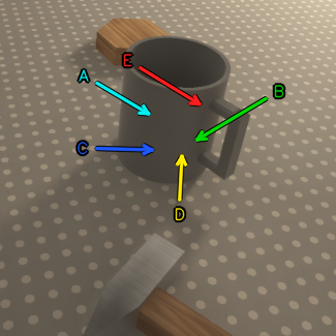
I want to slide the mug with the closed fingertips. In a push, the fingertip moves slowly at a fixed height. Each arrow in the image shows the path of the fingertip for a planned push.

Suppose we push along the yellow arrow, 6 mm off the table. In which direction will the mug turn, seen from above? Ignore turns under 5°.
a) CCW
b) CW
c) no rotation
a

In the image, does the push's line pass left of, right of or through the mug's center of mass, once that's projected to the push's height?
Right of it

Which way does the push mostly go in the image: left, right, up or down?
up

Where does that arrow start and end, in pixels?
From (179, 199) to (181, 156)
